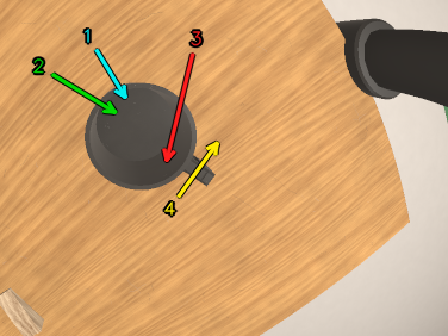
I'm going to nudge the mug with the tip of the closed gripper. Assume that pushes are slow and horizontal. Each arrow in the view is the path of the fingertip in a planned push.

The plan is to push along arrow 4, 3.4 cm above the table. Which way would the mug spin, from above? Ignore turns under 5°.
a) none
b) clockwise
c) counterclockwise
c
